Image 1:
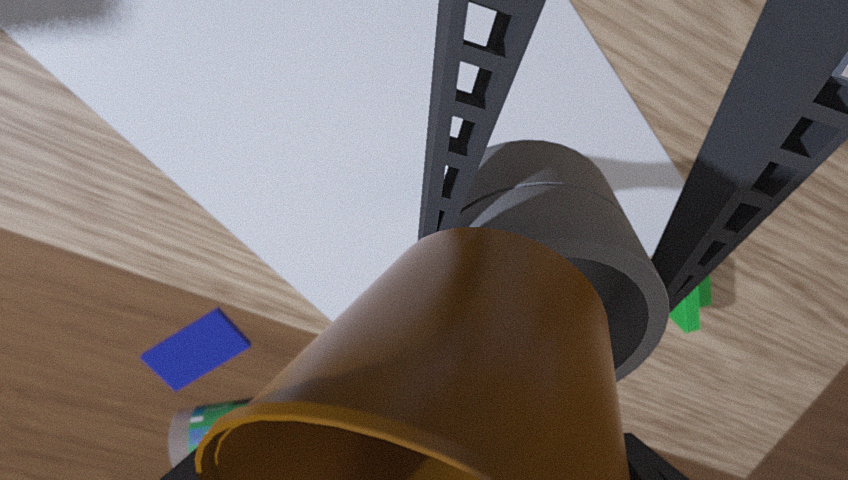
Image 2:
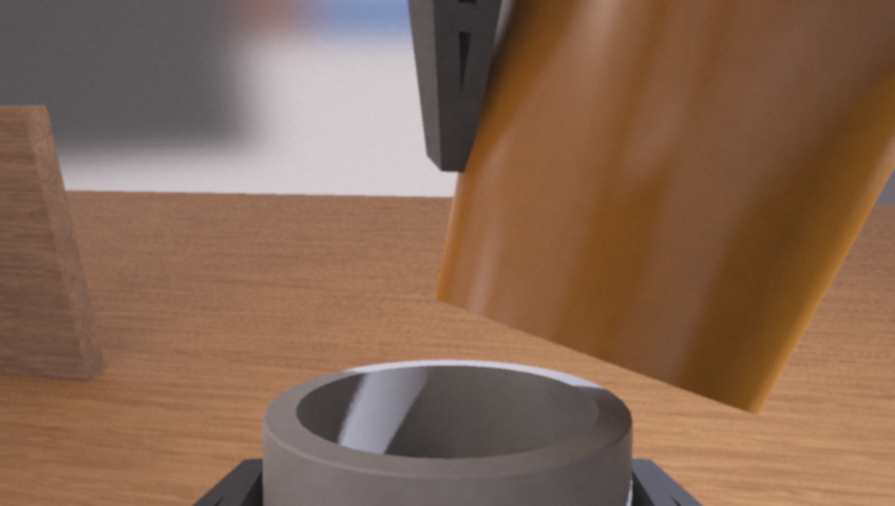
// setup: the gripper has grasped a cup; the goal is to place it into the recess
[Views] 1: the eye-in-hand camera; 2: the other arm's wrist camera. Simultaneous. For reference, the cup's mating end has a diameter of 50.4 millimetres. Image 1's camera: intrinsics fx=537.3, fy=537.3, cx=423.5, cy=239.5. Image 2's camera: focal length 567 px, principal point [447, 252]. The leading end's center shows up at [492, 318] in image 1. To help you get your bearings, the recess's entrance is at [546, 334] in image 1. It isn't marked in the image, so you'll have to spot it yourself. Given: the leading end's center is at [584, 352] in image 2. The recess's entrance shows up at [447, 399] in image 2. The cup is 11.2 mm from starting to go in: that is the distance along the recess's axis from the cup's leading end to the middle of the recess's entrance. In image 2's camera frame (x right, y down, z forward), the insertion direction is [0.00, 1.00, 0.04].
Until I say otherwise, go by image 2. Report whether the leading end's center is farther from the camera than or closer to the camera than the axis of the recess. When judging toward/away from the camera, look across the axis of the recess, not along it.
Closer
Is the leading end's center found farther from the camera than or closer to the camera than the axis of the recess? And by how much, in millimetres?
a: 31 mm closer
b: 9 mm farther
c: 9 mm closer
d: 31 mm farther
c
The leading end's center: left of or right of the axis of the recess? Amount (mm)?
23 mm right
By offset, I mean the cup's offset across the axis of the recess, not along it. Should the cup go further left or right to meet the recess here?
left
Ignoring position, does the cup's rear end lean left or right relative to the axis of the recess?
Right
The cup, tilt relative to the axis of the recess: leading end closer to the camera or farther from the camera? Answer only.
Closer
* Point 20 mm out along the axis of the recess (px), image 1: [562, 398]
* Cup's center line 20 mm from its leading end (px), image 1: [467, 387]
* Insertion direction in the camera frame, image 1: [-0.02, -0.61, 0.79]
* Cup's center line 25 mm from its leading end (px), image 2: [633, 206]
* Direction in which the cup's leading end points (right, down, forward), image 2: [-0.34, 0.94, -0.08]
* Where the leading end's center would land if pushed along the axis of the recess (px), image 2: [583, 421]
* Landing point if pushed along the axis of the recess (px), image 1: [486, 284]
